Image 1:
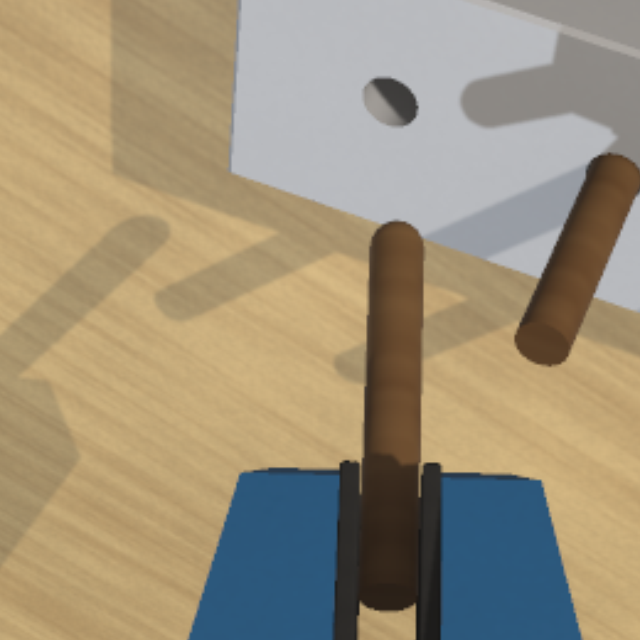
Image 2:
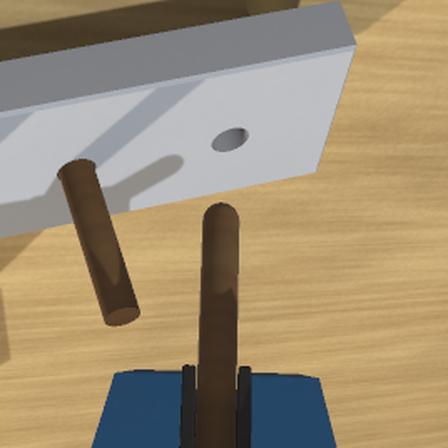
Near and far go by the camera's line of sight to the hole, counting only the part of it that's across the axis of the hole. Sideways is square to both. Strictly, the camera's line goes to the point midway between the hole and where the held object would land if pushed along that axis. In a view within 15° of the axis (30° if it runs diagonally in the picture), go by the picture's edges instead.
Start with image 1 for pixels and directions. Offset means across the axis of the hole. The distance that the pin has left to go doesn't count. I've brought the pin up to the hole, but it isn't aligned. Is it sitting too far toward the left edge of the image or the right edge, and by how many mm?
The right edge, 4.9 mm

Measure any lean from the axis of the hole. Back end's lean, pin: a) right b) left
a

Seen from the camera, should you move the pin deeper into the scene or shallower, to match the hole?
Shallower

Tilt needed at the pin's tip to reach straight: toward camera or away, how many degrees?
Away, 2.1°

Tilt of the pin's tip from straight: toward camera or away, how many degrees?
Toward, 2.1°

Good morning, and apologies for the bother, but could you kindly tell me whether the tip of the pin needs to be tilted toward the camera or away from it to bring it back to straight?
Away
